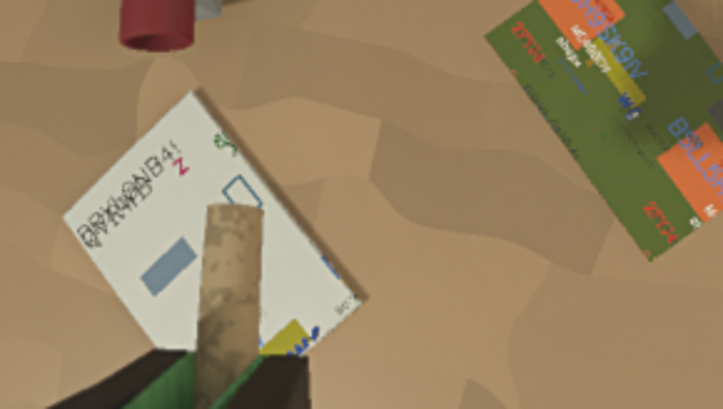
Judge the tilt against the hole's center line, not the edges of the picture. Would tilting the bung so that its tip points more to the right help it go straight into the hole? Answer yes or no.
no

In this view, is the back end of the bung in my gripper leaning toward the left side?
Yes

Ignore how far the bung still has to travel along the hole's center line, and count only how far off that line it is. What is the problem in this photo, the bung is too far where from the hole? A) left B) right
B

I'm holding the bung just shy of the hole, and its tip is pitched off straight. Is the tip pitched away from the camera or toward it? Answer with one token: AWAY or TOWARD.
AWAY

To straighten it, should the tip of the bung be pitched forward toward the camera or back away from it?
The tip should be pitched forward toward the camera.

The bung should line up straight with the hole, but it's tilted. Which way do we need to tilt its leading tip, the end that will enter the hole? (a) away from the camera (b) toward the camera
b
